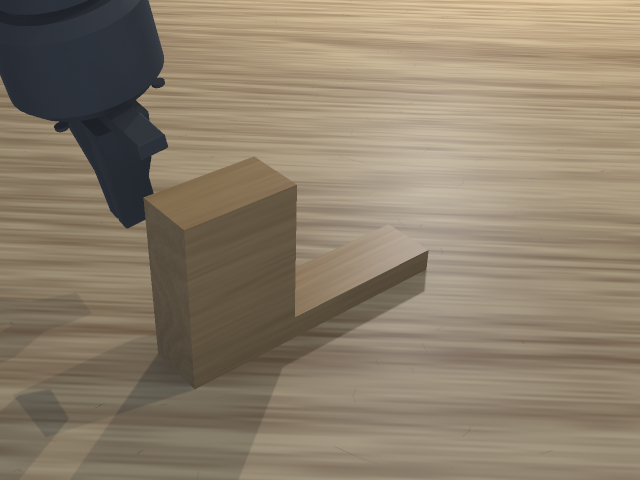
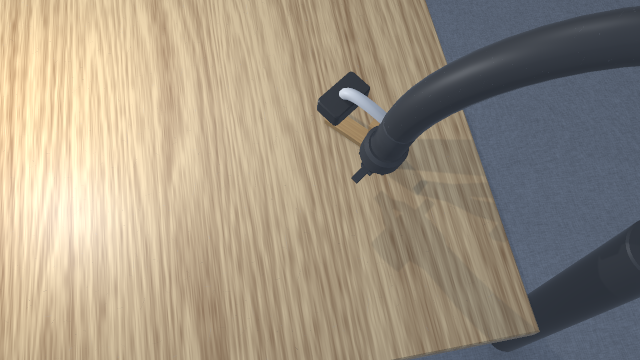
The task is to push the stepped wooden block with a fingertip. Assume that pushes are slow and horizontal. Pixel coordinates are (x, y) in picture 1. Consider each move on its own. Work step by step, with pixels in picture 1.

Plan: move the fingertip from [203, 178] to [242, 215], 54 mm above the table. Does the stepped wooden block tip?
Center of mass: [249, 273]
The push is 54 mm up, and the edge of the base is 13 mm past the center of mass.
Tipping takes table friction over about 0.2, and most tables have more.
Answer: Yes

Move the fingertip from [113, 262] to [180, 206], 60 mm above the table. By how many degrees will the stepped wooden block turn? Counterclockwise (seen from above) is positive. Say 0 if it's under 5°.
Center of mass: [249, 273]
Looking along the push, its line passes 23 mm left of the center of mass.
Pushing on the left turns it clockwise.
Answer: -15

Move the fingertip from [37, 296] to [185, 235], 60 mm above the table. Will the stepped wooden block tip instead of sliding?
Center of mass: [249, 273]
The push is 60 mm up, and the edge of the base is 88 mm past the center of mass.
Tipping takes table friction over about 1.5, and most tables have less.
Answer: No

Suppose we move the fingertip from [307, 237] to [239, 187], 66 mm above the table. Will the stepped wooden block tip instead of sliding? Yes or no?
Center of mass: [249, 273]
The push is 66 mm up, and the edge of the base is 13 mm past the center of mass.
Tipping takes table friction over about 0.2, and most tables have more.
Answer: Yes
